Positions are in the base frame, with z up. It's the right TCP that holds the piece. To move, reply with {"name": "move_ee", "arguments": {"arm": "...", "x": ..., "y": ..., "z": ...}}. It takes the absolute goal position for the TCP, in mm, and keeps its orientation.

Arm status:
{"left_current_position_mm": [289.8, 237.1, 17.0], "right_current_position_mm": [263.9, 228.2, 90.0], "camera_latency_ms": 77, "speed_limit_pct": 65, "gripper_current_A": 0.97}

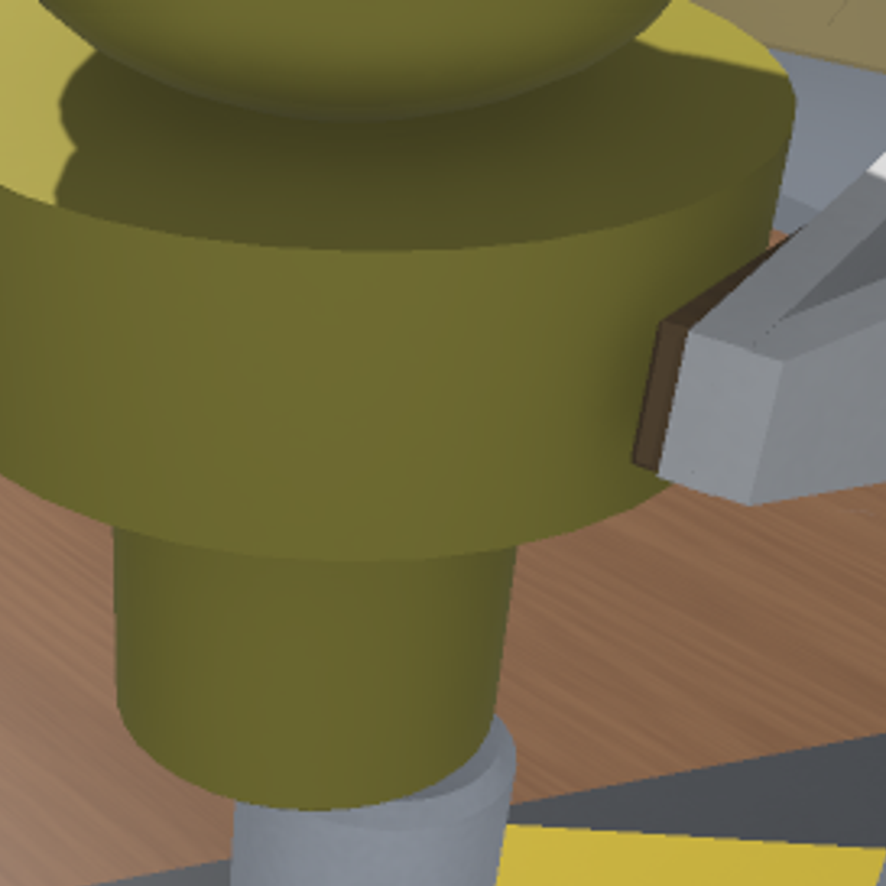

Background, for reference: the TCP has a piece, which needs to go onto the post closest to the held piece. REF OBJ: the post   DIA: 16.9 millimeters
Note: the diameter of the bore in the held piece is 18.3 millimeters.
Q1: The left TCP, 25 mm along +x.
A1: {"name": "move_ee", "arguments": {"arm": "left", "x": 314.8, "y": 237.1, "z": 17.0}}
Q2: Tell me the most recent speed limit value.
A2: 65%
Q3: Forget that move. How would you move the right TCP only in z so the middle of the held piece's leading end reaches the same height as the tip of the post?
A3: {"name": "move_ee", "arguments": {"arm": "right", "x": 263.9, "y": 228.2, "z": 86.5}}
